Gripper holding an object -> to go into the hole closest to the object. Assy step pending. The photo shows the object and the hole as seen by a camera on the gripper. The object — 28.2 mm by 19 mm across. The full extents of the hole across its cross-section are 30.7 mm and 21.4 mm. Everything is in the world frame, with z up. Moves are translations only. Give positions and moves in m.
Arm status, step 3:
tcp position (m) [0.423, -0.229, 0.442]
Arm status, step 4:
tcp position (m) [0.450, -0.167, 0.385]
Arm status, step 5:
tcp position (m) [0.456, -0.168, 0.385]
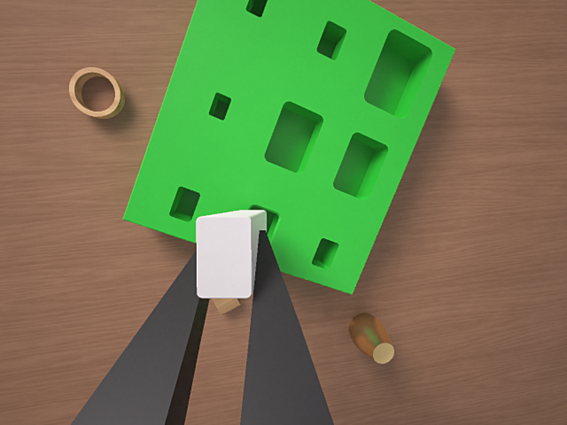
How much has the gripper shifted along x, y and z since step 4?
[0.006, -0.001, 0.000]
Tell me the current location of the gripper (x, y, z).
[0.456, -0.168, 0.385]
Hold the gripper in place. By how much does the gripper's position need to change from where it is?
[0.000, 0.000, 0.000]
